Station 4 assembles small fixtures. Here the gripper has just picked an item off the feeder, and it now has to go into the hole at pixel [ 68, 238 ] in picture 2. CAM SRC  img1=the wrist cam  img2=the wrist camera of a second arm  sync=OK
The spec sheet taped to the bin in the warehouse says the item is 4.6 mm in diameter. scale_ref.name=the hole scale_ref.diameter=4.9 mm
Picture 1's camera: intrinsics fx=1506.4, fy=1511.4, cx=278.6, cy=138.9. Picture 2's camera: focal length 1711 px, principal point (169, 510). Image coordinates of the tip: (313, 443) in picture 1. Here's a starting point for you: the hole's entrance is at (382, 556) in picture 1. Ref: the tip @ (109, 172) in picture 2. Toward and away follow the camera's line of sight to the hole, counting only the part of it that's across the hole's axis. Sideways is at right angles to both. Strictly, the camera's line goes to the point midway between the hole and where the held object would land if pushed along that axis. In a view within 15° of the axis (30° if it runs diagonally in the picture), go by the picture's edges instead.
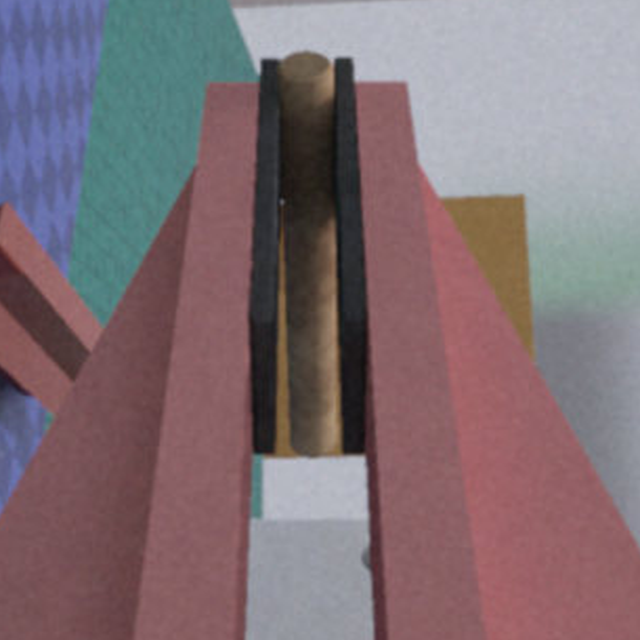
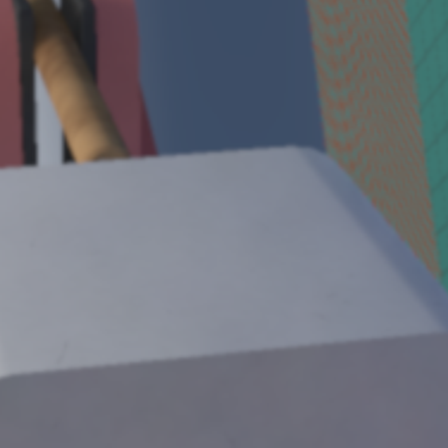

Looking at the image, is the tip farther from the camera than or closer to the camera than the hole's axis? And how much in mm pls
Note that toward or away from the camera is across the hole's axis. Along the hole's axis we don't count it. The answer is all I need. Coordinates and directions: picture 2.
7.0 mm farther
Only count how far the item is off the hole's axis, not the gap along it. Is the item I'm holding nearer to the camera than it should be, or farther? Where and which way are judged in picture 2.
It's farther than it should be.
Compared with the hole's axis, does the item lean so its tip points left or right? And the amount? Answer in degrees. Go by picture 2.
1.3° left
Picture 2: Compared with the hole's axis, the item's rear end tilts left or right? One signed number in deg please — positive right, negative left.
1.3
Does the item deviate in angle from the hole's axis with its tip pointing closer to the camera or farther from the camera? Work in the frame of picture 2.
farther
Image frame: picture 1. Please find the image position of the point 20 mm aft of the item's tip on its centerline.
(309, 290)
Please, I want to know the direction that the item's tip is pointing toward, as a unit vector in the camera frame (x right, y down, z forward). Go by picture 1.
[0.03, 0.82, 0.58]
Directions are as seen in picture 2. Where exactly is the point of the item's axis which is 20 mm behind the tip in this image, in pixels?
(72, 90)
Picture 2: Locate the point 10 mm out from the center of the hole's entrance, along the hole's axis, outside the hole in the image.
(47, 189)
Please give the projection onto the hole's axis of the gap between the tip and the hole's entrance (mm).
24.2
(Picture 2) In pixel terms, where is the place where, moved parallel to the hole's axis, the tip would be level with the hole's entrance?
(168, 284)
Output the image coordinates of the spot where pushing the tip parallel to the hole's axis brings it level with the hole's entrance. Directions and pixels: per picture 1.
(315, 590)
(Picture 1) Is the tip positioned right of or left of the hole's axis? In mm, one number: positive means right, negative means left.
-7.4
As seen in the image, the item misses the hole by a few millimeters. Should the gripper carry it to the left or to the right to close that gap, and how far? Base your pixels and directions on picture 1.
To the right, 7.4 mm
